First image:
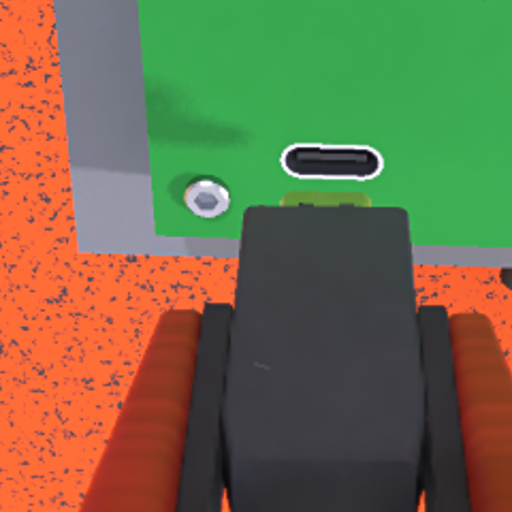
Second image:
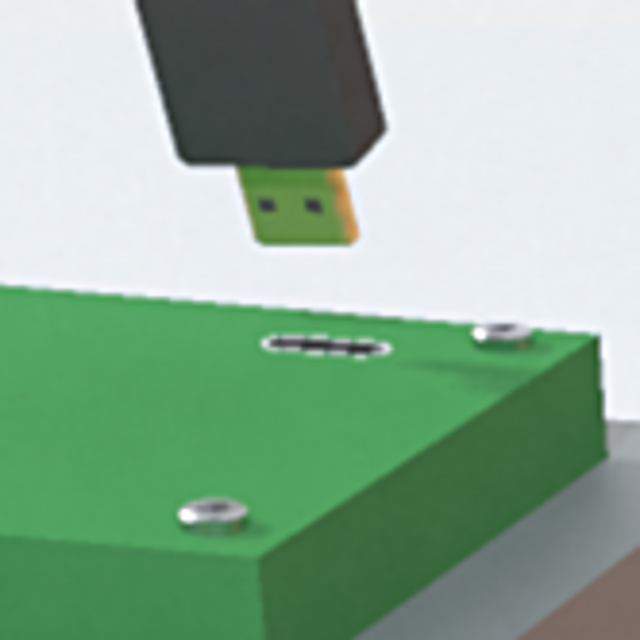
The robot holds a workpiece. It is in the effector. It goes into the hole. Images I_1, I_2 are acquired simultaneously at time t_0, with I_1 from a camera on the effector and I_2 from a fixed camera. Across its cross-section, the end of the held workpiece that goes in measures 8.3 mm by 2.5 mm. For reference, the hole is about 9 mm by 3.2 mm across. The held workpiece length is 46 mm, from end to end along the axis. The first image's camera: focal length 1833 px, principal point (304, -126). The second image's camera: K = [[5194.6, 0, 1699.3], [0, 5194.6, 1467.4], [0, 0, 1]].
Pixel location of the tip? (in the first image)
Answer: (326, 202)
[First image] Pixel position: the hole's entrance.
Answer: (331, 161)
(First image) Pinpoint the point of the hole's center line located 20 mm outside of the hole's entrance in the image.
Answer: (316, 301)
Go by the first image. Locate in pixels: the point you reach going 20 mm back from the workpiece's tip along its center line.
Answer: (325, 309)
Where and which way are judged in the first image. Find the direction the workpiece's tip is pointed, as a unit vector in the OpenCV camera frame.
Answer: [0.02, -0.26, 0.97]
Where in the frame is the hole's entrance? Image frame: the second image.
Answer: (325, 346)
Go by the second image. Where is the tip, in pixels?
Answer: (308, 240)
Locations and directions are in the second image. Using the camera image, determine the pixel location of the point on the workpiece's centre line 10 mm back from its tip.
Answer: (274, 111)
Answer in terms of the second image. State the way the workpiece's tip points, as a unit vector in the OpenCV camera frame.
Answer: [0.08, 0.78, 0.62]
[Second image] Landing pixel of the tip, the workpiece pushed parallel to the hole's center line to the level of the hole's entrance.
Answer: (317, 350)
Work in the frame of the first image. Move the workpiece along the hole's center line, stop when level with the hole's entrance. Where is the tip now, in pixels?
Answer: (332, 149)
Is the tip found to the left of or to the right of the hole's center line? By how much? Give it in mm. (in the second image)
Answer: 0.6 mm left
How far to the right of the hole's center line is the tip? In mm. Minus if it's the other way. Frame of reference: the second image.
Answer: -0.6
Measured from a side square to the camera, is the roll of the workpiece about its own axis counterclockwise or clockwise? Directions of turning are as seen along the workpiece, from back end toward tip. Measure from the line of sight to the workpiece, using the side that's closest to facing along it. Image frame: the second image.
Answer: clockwise
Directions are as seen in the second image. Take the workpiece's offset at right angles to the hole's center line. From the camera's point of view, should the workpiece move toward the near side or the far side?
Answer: Toward the far side.
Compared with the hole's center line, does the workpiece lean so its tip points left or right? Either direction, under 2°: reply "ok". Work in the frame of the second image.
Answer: right
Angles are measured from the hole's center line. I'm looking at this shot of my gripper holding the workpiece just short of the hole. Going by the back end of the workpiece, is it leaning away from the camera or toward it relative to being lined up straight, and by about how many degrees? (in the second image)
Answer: Toward the camera, 10°
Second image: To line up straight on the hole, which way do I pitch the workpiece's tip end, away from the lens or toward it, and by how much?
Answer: Toward the lens, 10°
